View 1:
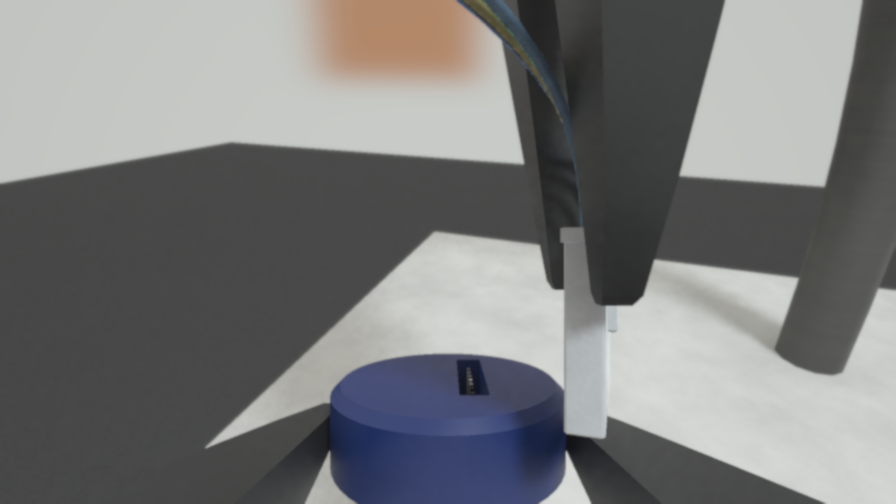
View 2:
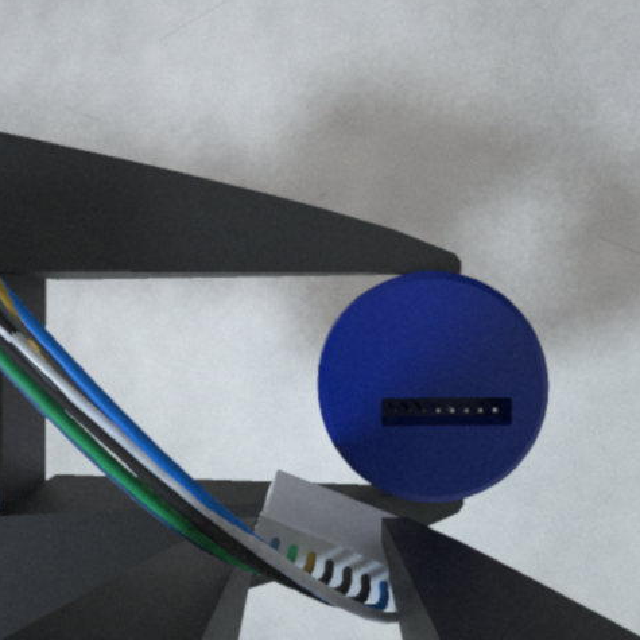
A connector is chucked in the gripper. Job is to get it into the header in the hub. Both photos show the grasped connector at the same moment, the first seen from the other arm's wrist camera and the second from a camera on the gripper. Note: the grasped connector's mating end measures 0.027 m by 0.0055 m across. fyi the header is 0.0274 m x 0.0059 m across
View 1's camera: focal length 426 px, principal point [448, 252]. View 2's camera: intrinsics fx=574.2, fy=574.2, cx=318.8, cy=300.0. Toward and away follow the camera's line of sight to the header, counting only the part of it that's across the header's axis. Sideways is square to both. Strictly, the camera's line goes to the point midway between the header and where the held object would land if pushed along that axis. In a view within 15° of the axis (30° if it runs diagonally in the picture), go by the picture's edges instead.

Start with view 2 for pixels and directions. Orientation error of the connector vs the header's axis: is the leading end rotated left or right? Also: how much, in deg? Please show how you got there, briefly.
Leading end at [333, 505]
20 mm back along its center line: [336, 544]
If it were straight, that would be at [336, 544]
The difference has a component of 0.0 px right
At about 5.88 px/mm, that's 0.0 / 5.88 = 0.0 mm
Its back end leans asin(0.0 / 20) = 0° that way
So: 0°

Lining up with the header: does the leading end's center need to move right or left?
Right

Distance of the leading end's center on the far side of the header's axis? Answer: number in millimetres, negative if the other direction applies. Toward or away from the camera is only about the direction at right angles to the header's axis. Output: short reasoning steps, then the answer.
View 2: leading end at [333, 505], header at [446, 411]
View 1: leading end at [590, 404], header at [470, 374]
Let g be the gap along the axis, d the offset away from view 2's camera, and s the offset to the right in view 2
s ≈ -29.6 mm
In view 2 it looks -6.5 mm out along the axis: 0.27 g + 0.87 d + 0.42 s = -6.5
In view 1 it looks -4.5 mm out along the axis: 0.96 g + 0.13 d + 0.24 s = -4.5
Solving: g = 1.9 mm, d = 6.2 mm
So: +6.2

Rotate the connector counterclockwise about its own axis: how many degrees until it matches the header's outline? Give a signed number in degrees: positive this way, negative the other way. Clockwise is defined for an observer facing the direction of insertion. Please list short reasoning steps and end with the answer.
Across its leading end, its midline runs from [272, 480] to [394, 529]
Matched to the header, that would run from [267, 505] to [399, 504]
So it's rolled about 22° clockwise
So: +22

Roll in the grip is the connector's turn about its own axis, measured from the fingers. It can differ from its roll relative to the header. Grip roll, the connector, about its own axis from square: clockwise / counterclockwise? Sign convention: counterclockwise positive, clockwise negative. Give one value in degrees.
-22
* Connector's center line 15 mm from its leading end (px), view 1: [590, 314]
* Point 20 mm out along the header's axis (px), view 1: [470, 284]
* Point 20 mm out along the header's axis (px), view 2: [472, 431]
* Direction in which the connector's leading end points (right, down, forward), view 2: [0.00, 0.02, 1.00]
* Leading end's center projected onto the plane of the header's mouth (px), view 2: [333, 502]
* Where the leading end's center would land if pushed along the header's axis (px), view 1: [590, 416]
